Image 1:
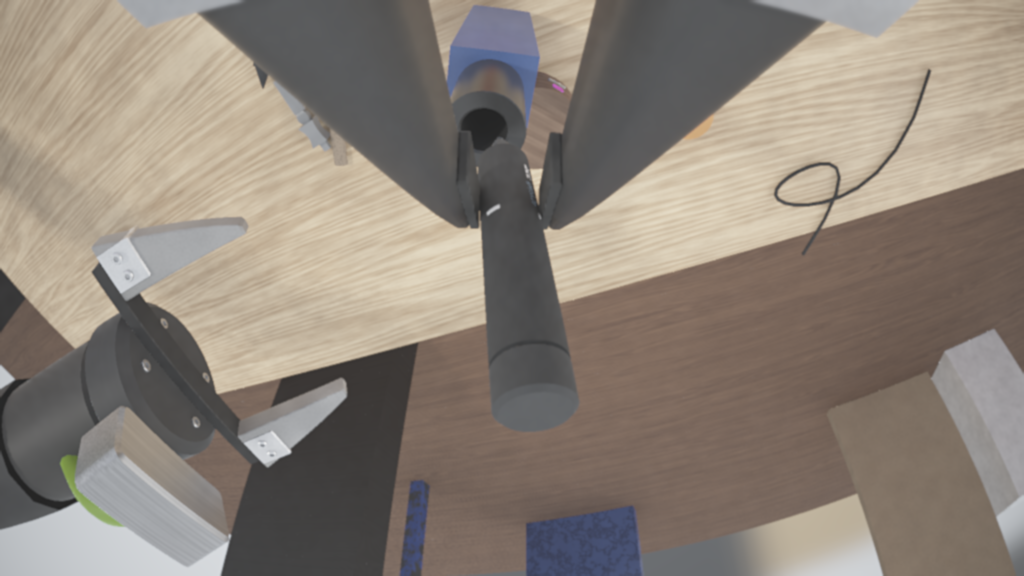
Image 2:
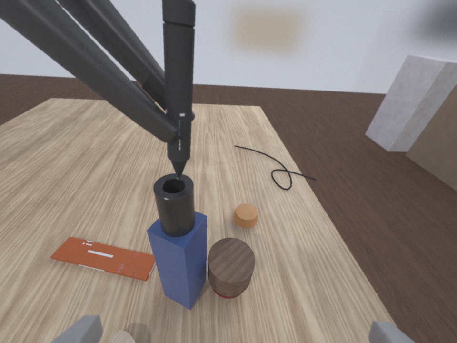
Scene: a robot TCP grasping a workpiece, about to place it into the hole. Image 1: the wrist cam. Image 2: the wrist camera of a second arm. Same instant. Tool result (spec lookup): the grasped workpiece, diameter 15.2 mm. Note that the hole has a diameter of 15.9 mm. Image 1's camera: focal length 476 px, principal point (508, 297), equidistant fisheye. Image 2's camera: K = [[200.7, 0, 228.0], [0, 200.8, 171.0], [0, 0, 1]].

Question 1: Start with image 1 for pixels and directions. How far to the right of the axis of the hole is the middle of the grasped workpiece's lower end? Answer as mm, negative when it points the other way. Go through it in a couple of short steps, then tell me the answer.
Leading end at (499, 138), hole at (483, 130)
Gap along the axis ≈ 2.8 mm
Pushed straight in, it lands at (499, 135)
Its miss has a component of 16.0 px to the right
Scale that way ≈ 3.0 px/mm
Offset = 16.0 / 3.0 = 5.3 mm
=> 5.3

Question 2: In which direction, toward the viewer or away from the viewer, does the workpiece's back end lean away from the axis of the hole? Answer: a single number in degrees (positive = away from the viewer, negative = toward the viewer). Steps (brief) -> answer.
If it were straight, the workpiece would be seen about 24° from end-on
It's seen about 26° from end-on
Its back end leans 26 - 24 = 2° away from the viewer, so its leading end points toward the viewer
=> 2

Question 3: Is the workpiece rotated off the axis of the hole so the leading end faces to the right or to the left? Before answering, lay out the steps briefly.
Leading end at (499, 138)
50 mm back along its center line: (511, 229)
If it were straight, that would be at (494, 222)
The difference has a component of 18.1 px to the right
At about 4.12 px/mm, that's 18.1 / 4.12 = 4.4 mm
Its back end leans asin(4.4 / 50) = 5° that way, so its leading end points to the left
=> Left

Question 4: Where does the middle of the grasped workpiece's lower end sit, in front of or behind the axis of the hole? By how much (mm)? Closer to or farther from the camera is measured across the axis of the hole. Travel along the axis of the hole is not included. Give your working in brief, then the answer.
Image 1: leading end at (499, 138), hole at (483, 130)
Image 2: leading end at (179, 178), hole at (173, 185)
Let g be the gap along the axis, d the offset away from image 1's camera, and s the offset to the right in image 1
s ≈ 5.3 mm
In image 1 it looks 2.0 mm out along the axis: 0.39 g + 0.92 d - 0.04 s = 2.0
In image 2 it looks 4.4 mm out along the axis: 0.76 g - 0.41 d + 0.51 s = 4.4
Solving: g = 2.9 mm, d = 1.2 mm
=> Behind, 1.2 mm

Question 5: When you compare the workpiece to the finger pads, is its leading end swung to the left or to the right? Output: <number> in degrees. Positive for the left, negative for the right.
5
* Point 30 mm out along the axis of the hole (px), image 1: (478, 172)
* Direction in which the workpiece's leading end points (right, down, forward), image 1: [-0.08, -0.71, 0.70]
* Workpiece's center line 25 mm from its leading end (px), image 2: (179, 147)
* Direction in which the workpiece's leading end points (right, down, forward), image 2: [-0.14, 0.83, 0.54]
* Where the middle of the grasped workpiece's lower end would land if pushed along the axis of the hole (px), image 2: (179, 181)

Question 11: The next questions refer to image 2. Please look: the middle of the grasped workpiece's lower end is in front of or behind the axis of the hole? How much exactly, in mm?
Behind, 3.5 mm

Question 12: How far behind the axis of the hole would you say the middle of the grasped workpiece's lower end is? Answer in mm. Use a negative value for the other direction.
3.5

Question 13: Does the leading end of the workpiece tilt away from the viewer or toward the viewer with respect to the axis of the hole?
Toward

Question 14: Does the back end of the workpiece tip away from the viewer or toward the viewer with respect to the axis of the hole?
Away
